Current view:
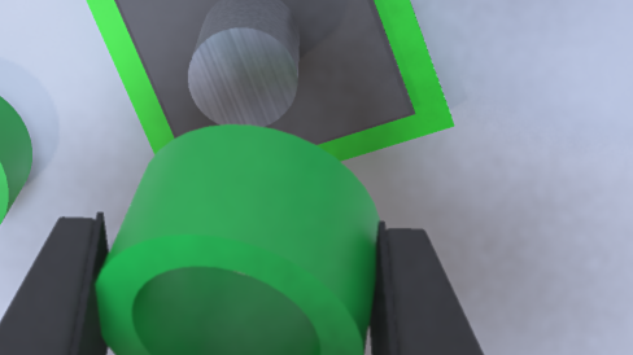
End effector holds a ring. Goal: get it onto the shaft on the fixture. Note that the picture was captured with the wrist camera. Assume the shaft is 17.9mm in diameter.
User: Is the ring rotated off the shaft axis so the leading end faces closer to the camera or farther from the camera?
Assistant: Closer
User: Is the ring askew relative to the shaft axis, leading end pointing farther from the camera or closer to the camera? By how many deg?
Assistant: 17° closer
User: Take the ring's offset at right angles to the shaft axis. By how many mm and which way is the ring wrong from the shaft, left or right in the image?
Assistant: 4.9 mm right
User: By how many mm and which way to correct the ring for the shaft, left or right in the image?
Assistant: 4.9 mm left
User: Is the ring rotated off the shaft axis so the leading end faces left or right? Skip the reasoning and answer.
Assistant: Right
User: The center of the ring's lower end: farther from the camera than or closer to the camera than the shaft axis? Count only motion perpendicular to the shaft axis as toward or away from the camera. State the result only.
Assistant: Farther
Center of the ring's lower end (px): (257, 218)
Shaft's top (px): (242, 79)
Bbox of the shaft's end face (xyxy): [188, 27, 297, 130]
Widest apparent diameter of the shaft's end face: 110 px
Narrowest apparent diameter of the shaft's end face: 101 px
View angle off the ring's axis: 46°
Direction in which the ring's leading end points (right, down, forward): [0.26, -0.55, 0.80]
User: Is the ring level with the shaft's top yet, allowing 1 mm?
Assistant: No
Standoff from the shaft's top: 43.0 mm
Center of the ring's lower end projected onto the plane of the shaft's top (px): (271, 88)
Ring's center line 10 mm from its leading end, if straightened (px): (252, 262)
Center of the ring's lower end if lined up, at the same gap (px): (219, 206)
